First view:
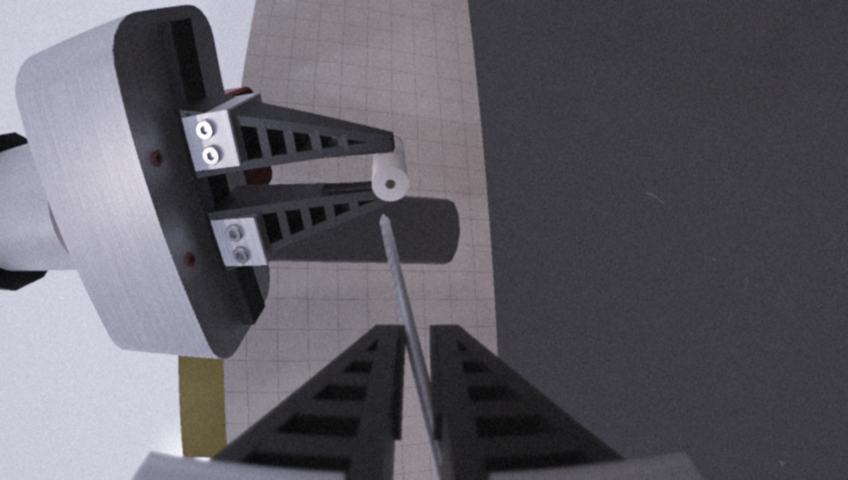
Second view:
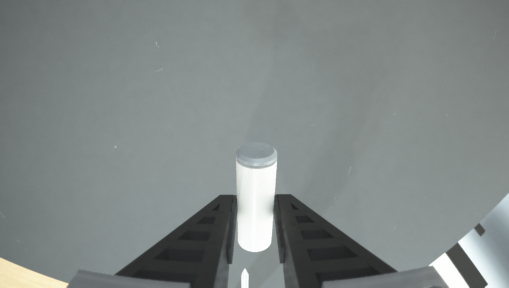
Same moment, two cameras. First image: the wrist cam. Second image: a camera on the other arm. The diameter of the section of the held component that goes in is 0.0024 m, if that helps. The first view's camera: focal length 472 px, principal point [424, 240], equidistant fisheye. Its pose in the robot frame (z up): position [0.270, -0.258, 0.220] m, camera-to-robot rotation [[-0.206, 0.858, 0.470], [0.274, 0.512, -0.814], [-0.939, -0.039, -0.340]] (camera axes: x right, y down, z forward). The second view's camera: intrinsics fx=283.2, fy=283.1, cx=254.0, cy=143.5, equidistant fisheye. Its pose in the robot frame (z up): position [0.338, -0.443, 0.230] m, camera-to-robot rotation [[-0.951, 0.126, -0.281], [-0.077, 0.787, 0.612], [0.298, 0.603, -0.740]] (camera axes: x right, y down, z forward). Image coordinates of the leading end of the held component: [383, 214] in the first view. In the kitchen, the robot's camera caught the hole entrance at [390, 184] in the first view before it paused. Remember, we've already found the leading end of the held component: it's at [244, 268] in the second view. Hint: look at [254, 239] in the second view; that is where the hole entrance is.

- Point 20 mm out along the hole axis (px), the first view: [392, 218]
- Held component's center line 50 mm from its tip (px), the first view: [414, 351]
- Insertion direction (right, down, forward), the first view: [-0.08, -0.49, 0.87]
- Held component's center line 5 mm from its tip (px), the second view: [244, 276]
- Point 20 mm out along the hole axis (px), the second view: [253, 277]
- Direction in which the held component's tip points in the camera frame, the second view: [0.02, -0.85, -0.53]
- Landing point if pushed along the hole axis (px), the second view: [244, 245]
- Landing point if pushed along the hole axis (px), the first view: [382, 195]
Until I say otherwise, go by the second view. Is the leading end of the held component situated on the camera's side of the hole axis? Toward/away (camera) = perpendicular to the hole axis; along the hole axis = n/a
Yes
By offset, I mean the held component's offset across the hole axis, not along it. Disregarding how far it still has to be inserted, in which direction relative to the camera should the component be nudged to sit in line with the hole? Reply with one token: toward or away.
away
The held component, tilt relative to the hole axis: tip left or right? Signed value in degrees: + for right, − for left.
0
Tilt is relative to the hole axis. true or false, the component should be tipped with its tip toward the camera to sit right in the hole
false
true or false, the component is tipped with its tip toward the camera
true
